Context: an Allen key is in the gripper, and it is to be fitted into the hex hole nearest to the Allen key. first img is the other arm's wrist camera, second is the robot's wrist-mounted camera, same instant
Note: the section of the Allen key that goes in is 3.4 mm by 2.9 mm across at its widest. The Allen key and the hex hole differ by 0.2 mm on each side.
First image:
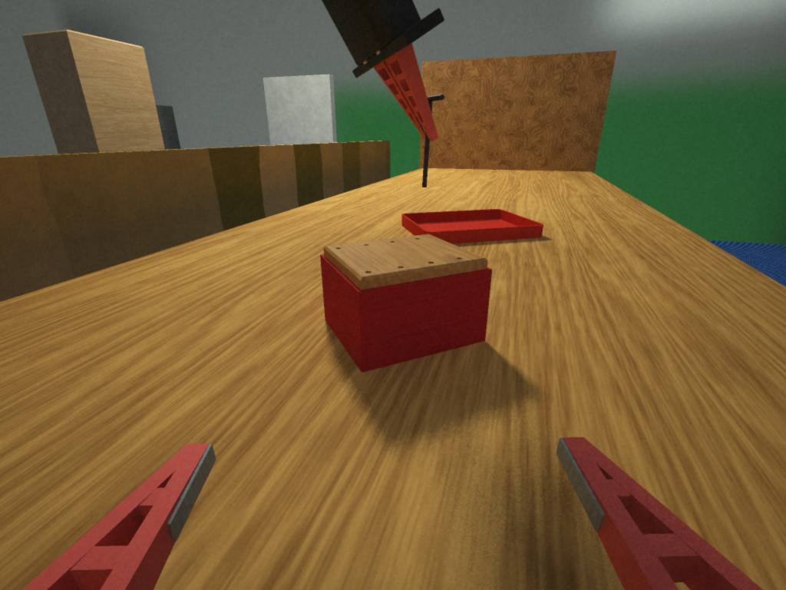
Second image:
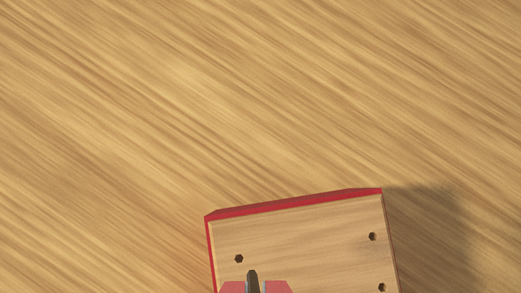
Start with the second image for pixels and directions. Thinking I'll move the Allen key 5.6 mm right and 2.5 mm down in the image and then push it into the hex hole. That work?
No. That move goes the wrong way. Twist the Allen key 8 deg counterclockwise, as seen from its rear end. Move the Allen key 5.6 mm left and 2.5 mm down in the image. Then guide it straight in.
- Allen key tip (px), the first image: (424, 187)
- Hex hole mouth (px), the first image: (417, 238)
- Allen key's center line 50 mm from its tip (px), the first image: (429, 111)
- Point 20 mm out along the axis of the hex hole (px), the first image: (417, 212)
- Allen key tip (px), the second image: (251, 274)
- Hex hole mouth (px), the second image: (239, 258)
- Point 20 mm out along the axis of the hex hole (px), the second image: (236, 269)
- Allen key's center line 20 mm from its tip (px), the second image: (253, 289)
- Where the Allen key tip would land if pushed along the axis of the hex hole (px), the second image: (252, 252)
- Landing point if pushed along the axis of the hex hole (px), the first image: (422, 240)
